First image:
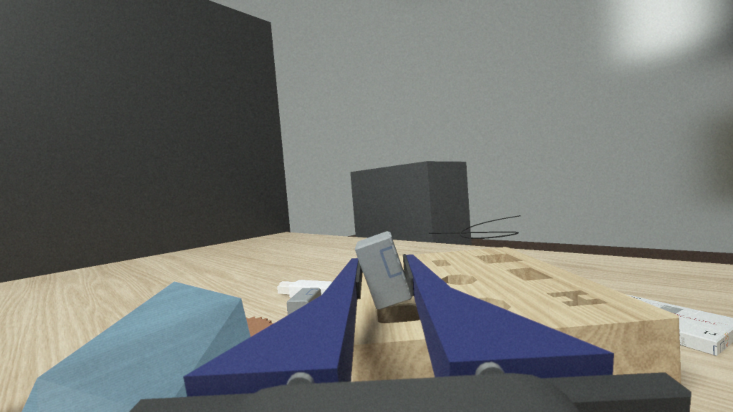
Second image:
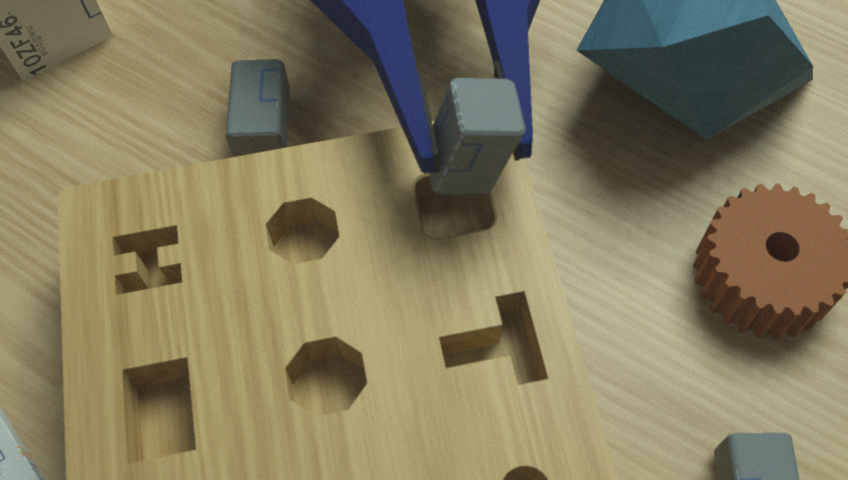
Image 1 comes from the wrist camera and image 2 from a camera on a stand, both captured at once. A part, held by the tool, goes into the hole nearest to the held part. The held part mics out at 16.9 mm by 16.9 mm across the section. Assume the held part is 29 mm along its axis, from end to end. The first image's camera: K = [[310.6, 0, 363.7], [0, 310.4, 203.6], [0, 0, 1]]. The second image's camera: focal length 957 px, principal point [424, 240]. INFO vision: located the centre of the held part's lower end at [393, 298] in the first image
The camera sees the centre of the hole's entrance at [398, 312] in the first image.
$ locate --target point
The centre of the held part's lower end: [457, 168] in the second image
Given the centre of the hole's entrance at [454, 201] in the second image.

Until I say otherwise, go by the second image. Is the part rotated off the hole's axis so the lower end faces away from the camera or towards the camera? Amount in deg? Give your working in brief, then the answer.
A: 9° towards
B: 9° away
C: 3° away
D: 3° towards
Lower end at [457, 168]
20 mm back along its center line: [478, 125]
If it were straight, that would be at [458, 127]
The difference has a component of 3.1 px away from the camera
At about 3.36 px/mm, that's 3.1 / 3.36 = 0.9 mm
Its back end leans asin(0.9 / 20) = 3° that way, so its lower end points towards the camera
So: D
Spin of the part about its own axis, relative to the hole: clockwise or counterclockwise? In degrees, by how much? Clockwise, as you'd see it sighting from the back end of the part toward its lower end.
Clockwise, 3°
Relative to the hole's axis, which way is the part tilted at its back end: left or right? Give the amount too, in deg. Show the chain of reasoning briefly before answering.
Lower end at [457, 168]
20 mm back along its center line: [478, 125]
If it were straight, that would be at [458, 127]
The difference has a component of 20.4 px right
At about 4.01 px/mm, that's 20.4 / 4.01 = 5.1 mm
Its back end leans asin(5.1 / 20) = 15° that way, so its lower end points left
So: Right, 15°
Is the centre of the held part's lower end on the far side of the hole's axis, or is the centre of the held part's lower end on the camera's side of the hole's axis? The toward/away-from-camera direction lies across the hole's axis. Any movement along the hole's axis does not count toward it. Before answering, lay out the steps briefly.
The second image: lower end at [457, 168], hole at [454, 201]
The first image: lower end at [393, 298], hole at [398, 312]
Let g be the gap along the axis, d the offset away from the second image's camera, and s the offset to the right in the second image
s ≈ 0.7 mm
In the second image it looks 8.9 mm out along the axis: 0.49 g + 0.87 d = 8.9
In the first image it looks 6.1 mm out along the axis: 0.92 g - 0.38 d + 0.05 s = 6.1
Solving: g = 8.8 mm, d = 5.3 mm
So: Far side
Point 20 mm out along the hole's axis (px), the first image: [394, 270]
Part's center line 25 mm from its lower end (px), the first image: [375, 247]
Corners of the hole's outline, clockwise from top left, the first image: [376, 306], [415, 303], [423, 319], [378, 323]
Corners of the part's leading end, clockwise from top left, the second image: [425, 144], [479, 144], [489, 192], [434, 193]
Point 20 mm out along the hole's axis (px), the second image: [454, 163]
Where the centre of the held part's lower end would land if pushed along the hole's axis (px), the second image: [457, 185]
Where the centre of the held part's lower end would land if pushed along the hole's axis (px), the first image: [395, 317]
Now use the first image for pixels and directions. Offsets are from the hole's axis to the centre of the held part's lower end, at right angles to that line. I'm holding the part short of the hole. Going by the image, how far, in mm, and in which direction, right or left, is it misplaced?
1.4 mm, left
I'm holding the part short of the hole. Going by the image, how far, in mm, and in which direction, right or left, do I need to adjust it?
1.4 mm, right
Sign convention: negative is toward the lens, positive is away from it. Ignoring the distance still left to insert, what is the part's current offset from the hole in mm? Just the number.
-5.2
